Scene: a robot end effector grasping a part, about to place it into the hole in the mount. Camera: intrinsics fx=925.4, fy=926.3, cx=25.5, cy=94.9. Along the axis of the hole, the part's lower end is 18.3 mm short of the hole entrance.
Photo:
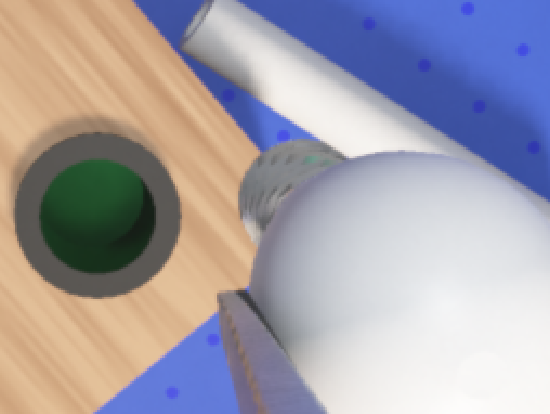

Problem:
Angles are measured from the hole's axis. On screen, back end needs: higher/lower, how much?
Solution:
Higher, 6°

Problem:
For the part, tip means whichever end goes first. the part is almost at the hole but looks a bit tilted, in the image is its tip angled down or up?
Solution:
its tip is angled up.

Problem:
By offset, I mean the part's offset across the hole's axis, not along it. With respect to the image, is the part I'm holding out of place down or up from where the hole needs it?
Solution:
up

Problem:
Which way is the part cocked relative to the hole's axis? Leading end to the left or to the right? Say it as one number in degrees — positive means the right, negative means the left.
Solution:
-1

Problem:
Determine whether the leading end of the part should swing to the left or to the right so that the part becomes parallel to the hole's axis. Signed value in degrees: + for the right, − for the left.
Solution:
+1
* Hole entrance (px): (97, 217)
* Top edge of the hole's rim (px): (98, 159)
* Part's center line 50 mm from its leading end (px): (393, 290)
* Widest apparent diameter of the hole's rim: 117 px
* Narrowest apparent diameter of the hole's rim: 114 px
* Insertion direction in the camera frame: [0.01, -0.08, 1.00]
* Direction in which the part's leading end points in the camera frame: [-0.01, -0.18, 0.98]
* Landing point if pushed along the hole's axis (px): (274, 181)
